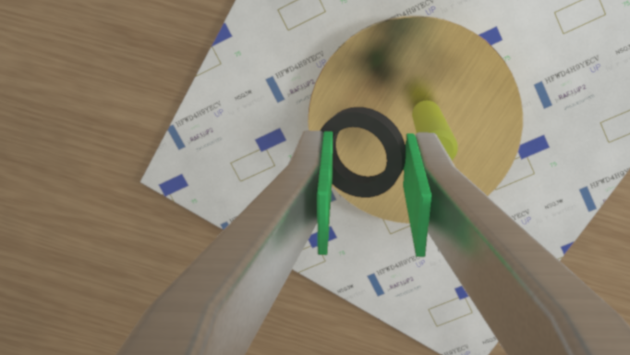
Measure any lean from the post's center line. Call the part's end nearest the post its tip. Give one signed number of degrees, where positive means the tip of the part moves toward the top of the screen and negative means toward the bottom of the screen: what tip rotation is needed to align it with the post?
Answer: -6
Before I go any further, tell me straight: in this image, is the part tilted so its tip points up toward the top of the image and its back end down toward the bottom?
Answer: Yes
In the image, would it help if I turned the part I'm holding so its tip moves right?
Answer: No
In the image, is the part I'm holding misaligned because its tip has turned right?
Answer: Yes
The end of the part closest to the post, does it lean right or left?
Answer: It leans right.
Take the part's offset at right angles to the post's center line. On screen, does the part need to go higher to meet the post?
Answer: No
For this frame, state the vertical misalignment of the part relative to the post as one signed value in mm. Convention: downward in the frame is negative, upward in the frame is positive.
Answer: +16.9 mm
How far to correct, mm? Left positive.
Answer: -27.7 mm
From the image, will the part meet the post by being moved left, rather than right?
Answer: No
